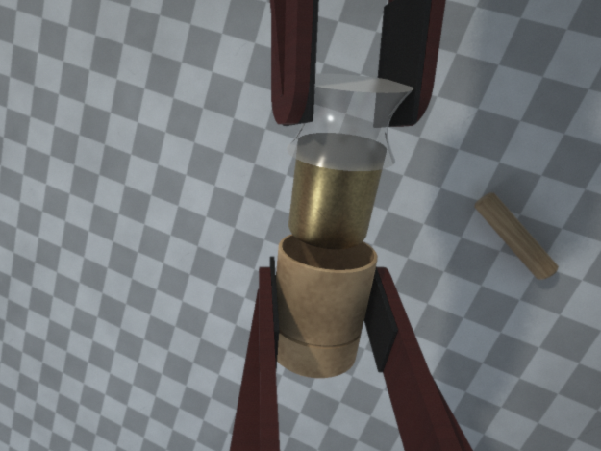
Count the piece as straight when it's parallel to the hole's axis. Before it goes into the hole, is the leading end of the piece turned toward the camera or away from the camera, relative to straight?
away
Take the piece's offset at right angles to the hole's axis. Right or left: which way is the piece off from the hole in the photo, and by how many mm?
Left, 1.3 mm
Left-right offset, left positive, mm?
1.3 mm
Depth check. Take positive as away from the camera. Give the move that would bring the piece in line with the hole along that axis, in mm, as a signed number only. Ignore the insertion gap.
-7.2
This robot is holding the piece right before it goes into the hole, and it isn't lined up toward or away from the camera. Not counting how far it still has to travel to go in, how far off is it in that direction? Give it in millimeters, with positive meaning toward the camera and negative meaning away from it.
-7.2 mm
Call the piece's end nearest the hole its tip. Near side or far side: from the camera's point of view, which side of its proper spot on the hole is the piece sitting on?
Far side
